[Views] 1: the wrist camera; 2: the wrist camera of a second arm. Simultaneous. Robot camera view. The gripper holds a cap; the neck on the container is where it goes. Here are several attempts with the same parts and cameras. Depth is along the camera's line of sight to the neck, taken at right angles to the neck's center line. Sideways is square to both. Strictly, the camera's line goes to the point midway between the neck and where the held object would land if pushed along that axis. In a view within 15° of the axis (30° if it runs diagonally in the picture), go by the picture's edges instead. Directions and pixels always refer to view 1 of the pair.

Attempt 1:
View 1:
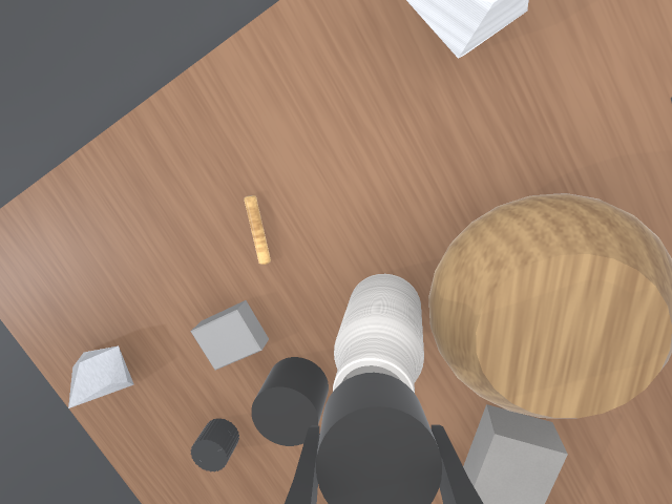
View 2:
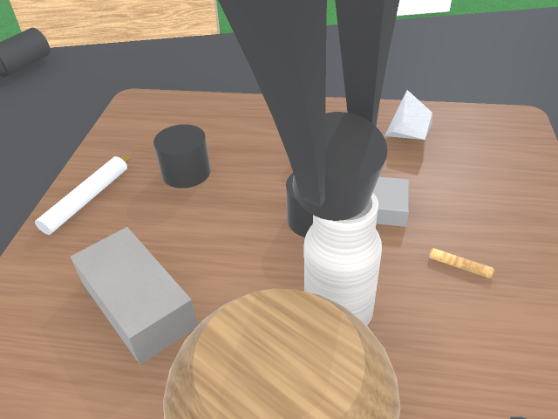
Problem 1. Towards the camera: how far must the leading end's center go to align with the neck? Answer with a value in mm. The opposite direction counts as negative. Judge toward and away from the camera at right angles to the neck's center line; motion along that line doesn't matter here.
5.4
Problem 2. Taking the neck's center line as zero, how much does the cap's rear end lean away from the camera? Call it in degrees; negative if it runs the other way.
-14
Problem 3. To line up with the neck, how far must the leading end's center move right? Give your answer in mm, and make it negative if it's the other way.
-1.0
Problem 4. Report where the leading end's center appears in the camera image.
[373, 422]
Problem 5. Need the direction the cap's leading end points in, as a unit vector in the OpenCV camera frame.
[0.03, -0.05, 1.00]

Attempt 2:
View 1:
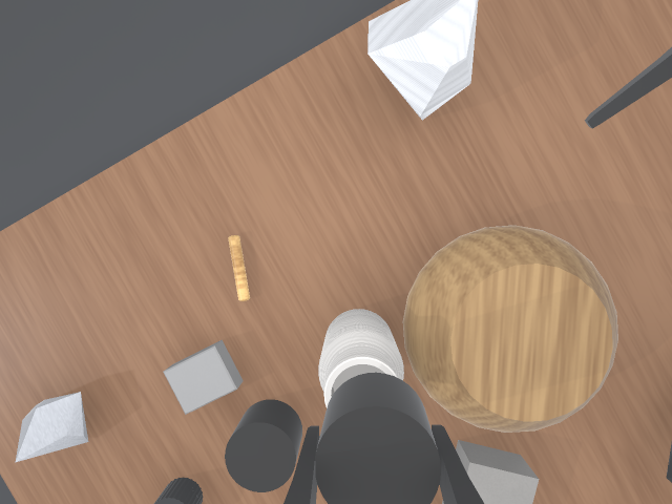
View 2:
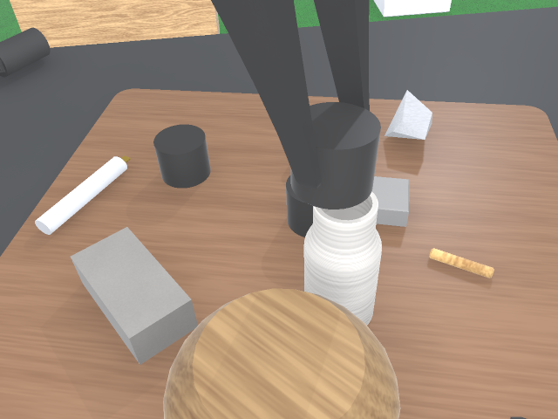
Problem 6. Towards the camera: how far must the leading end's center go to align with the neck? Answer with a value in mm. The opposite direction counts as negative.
4.2
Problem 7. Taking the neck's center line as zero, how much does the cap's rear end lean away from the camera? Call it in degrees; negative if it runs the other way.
0
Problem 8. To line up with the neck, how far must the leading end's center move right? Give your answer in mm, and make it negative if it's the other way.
-2.7
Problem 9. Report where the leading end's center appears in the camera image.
[375, 422]
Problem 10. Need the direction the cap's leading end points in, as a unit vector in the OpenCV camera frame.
[0.08, -0.05, 1.00]

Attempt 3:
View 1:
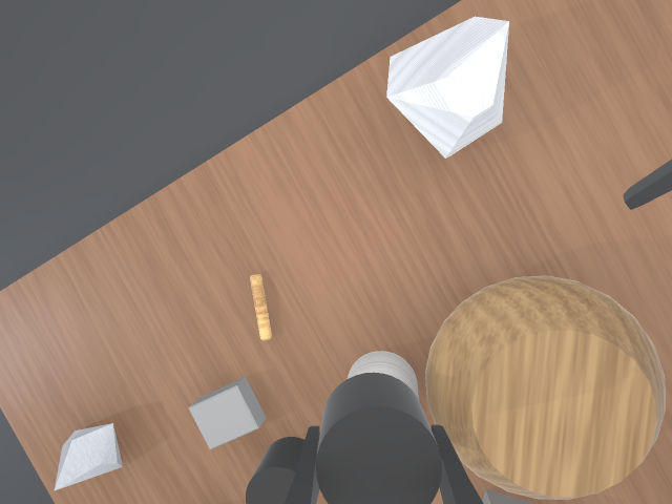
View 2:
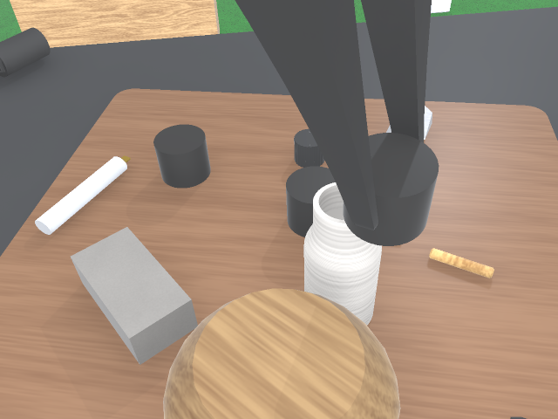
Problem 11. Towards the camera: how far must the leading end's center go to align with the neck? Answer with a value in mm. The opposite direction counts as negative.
-14.8
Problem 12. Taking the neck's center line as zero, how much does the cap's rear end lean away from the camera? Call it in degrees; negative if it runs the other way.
-3
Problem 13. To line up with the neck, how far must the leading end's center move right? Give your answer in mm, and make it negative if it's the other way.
1.5
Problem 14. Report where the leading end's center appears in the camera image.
[373, 422]
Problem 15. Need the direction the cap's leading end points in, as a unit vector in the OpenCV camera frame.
[0.03, -0.05, 1.00]

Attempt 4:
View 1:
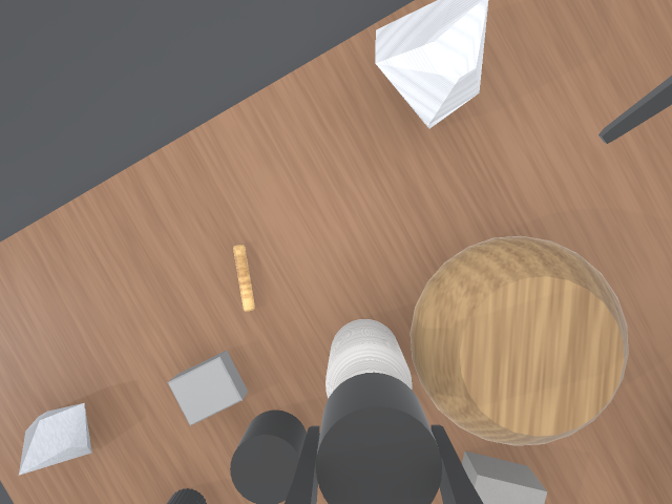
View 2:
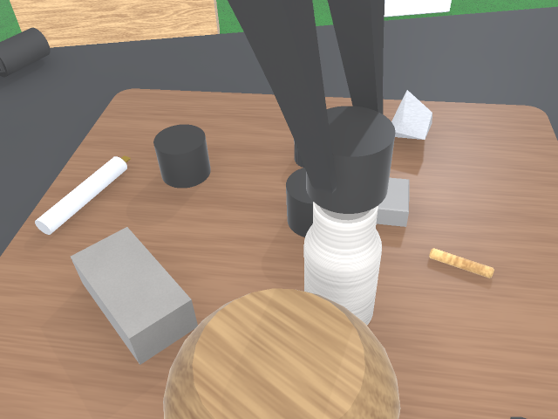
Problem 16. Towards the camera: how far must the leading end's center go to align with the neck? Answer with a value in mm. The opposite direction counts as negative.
0.0
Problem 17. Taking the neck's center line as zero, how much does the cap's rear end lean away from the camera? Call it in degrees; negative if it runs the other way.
0
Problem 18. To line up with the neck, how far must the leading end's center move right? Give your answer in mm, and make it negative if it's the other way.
0.0
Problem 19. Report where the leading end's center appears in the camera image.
[373, 422]
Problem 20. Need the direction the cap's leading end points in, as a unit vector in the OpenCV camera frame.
[0.03, -0.05, 1.00]

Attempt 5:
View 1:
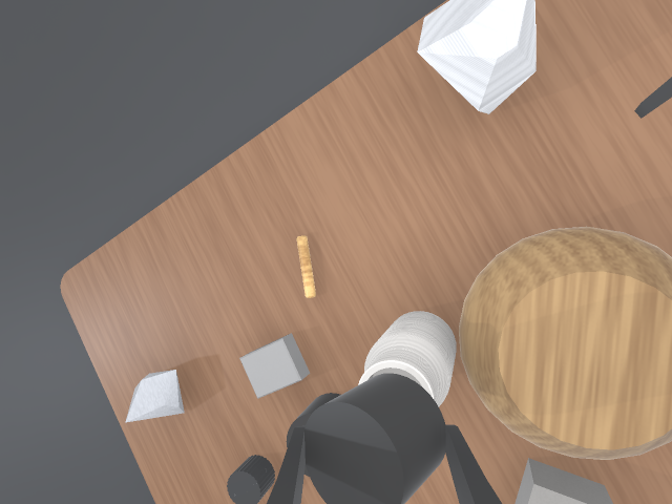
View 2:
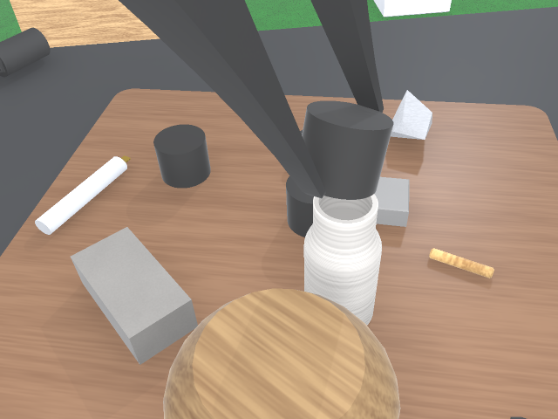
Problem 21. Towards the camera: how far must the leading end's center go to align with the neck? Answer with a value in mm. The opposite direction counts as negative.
1.1
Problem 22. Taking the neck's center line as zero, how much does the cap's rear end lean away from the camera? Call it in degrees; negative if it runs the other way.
8
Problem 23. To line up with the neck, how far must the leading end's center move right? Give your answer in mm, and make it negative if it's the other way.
-3.8
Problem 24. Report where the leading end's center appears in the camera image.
[398, 424]
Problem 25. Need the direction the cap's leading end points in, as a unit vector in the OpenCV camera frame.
[0.60, -0.06, 0.80]

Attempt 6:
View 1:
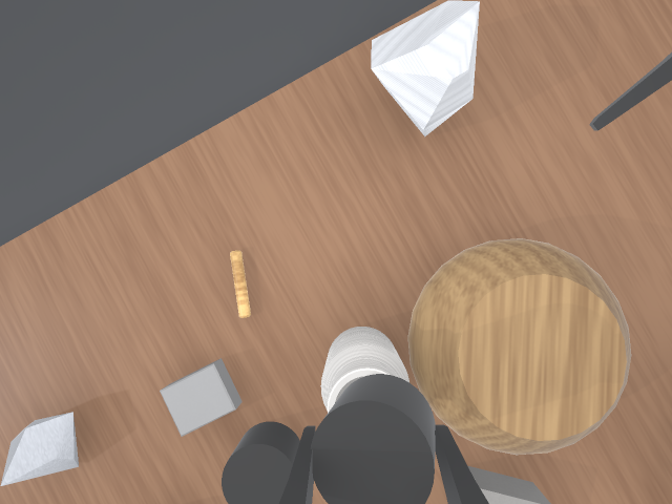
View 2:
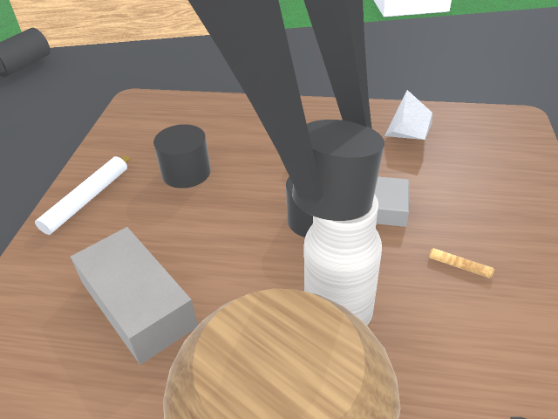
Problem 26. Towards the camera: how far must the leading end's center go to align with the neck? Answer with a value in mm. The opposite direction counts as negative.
3.6
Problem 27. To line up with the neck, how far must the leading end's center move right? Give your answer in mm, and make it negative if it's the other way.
-3.5
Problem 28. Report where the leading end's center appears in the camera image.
[383, 424]
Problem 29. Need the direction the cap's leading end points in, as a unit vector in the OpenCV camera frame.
[0.23, 0.02, 0.97]
